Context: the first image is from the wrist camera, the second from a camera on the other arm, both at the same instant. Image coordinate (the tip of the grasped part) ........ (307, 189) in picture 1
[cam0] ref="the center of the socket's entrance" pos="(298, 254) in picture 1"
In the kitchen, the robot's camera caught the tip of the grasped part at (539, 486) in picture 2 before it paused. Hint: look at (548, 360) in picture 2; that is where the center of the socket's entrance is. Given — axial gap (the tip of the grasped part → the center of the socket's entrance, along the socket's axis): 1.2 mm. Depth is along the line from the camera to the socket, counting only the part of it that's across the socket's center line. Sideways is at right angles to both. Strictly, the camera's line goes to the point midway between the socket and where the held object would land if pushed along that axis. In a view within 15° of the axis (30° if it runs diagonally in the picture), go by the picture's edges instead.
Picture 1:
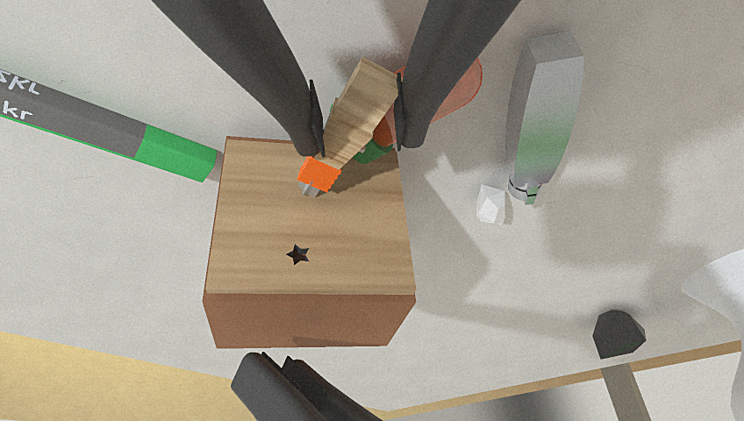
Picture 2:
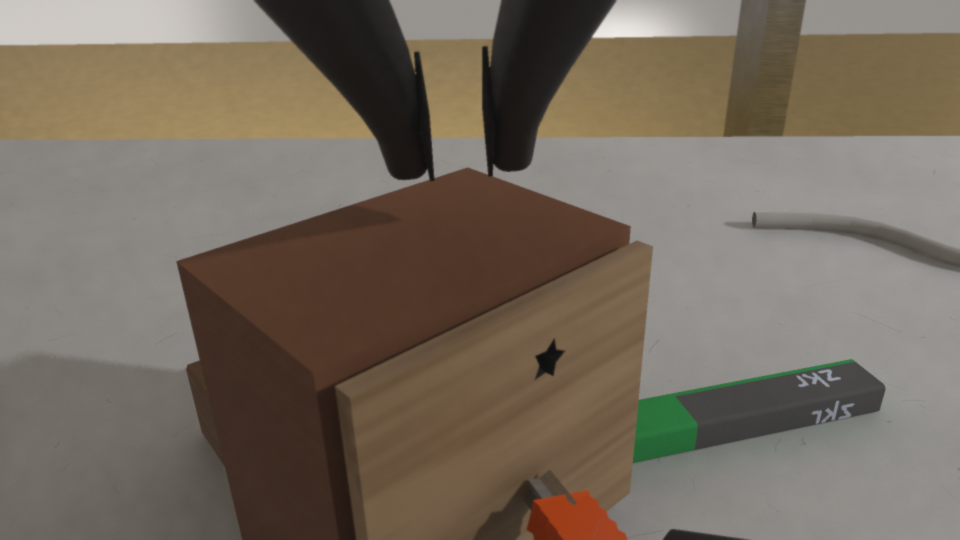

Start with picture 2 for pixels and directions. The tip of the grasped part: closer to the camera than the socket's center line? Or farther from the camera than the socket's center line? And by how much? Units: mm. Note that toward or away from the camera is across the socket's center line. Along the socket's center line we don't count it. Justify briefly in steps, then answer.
Picture 2: leading end at (539, 486), socket at (548, 360)
Picture 1: leading end at (307, 189), socket at (298, 254)
Let g be the gap along the axis, d the offset away from picture 2's camera, and s the offset downward in picture 2
s ≈ 20.2 mm
In picture 2 it looks 10.1 mm out along the axis: 0.83 g + 0.56 d - 0.05 s = 10.1
In picture 1 it looks 0.7 mm across the axis (right is positive): -0.72 d + 0.69 s = 0.7
Solving: g = 1.0 mm, d = 18.4 mm
=> farther, 18.4 mm
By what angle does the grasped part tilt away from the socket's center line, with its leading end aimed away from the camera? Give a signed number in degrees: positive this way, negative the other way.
11
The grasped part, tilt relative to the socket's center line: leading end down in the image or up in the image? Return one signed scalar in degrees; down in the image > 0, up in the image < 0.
-12
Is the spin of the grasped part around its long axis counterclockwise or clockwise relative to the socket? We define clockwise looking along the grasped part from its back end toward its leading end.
clockwise
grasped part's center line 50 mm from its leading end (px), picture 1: (367, 95)
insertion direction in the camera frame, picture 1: [-0.18, 0.56, 0.81]
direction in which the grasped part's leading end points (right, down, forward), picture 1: [-0.46, 0.52, 0.72]
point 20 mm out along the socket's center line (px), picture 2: (640, 411)
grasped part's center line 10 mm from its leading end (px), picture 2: (567, 521)
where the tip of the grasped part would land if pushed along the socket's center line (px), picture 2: (535, 483)
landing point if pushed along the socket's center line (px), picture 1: (307, 191)
